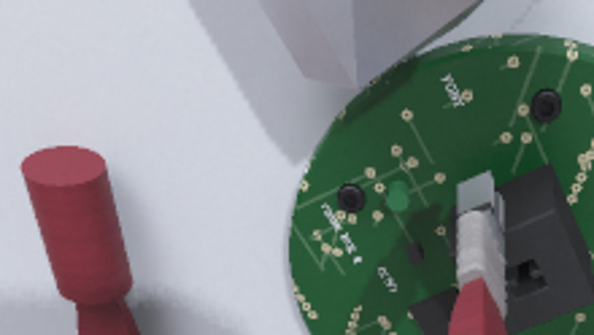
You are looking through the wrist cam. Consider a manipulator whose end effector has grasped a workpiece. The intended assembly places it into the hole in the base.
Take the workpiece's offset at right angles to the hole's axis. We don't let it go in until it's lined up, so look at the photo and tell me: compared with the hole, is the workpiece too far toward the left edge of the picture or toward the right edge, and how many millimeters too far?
Toward the left edge, 6.2 mm
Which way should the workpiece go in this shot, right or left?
It should go right.
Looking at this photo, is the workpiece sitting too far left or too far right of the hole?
It's sitting too far left.
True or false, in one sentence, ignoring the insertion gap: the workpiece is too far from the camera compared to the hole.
False, it is not too far from the camera.
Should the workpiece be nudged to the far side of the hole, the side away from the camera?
Yes
